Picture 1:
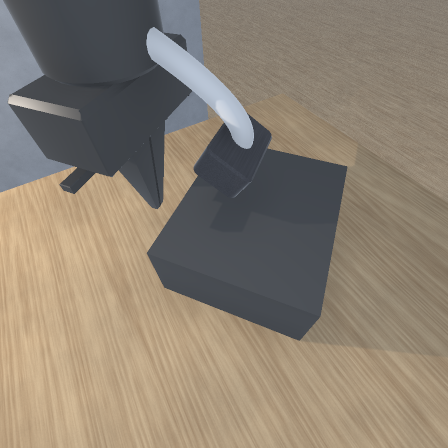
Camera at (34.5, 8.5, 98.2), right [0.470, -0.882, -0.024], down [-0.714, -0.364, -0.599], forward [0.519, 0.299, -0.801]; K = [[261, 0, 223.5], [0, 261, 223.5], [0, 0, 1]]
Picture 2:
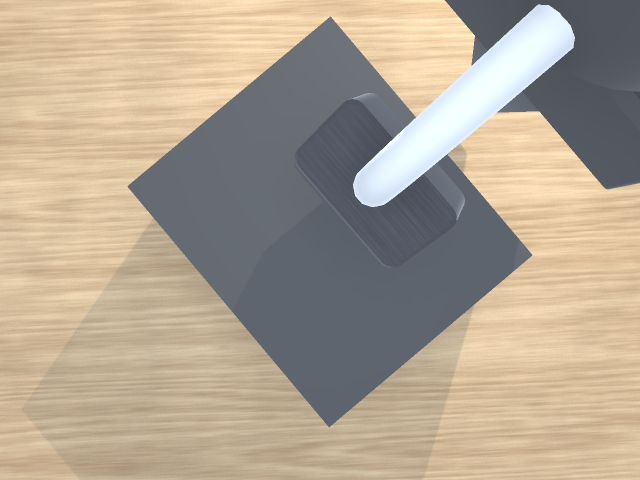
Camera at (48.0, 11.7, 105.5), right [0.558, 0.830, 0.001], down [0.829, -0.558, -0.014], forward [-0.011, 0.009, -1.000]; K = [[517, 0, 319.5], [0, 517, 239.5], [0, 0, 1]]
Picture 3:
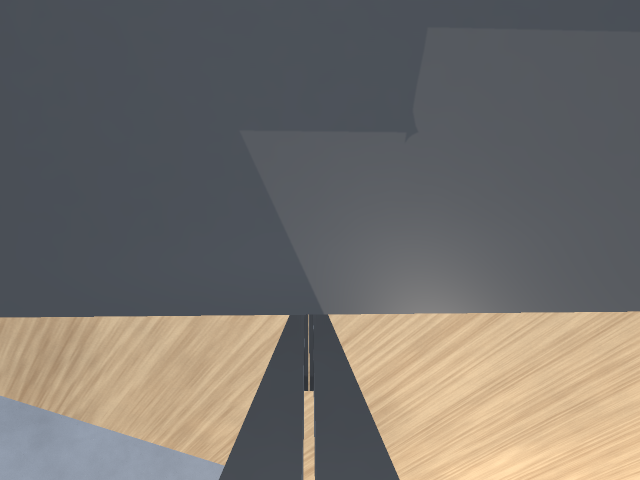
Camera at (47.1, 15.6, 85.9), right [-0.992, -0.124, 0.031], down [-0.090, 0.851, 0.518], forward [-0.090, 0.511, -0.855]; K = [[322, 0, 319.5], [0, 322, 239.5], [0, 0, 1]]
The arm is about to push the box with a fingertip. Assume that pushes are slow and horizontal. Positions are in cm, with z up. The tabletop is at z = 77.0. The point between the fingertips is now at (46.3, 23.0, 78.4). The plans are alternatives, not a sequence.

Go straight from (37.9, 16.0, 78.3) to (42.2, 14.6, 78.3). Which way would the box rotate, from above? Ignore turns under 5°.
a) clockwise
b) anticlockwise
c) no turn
c

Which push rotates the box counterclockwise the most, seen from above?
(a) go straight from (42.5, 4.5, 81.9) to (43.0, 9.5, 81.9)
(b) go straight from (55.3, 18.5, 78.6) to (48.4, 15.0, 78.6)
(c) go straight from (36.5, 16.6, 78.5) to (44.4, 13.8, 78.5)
(b)

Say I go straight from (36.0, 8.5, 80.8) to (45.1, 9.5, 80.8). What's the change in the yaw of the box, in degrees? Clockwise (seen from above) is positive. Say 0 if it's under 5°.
-14

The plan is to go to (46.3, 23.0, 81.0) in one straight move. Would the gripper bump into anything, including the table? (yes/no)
no

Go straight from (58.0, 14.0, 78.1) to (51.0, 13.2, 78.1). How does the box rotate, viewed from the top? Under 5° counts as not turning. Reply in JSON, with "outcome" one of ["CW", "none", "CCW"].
{"outcome": "none"}

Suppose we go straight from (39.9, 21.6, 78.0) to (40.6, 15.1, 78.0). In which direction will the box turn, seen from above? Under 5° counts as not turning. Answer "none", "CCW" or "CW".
CCW

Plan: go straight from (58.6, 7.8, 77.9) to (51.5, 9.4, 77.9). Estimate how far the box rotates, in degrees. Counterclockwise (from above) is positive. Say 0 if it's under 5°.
-8

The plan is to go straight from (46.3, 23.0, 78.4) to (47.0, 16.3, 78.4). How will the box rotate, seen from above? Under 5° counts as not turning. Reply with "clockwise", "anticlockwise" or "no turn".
no turn

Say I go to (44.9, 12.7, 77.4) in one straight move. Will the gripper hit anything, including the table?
Yes

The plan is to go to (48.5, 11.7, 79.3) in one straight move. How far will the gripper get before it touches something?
About 3.6 cm
